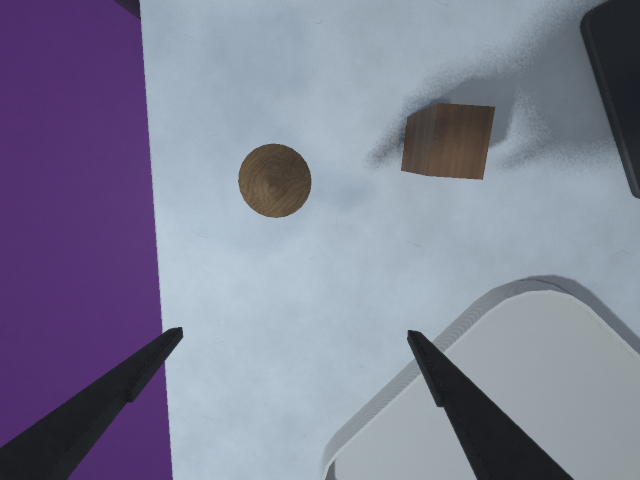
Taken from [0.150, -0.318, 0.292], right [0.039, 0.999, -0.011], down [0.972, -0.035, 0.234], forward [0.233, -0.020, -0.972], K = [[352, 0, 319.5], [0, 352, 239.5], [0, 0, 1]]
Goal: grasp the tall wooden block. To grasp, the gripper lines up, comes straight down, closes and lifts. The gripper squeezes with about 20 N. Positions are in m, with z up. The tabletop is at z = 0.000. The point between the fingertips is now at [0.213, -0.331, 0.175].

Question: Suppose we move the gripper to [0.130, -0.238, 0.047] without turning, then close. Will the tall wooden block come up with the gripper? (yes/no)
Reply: yes

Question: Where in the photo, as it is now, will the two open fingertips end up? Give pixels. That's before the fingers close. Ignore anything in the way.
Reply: [382, 118] and [507, 119]

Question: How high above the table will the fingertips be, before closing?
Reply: 0.047 m
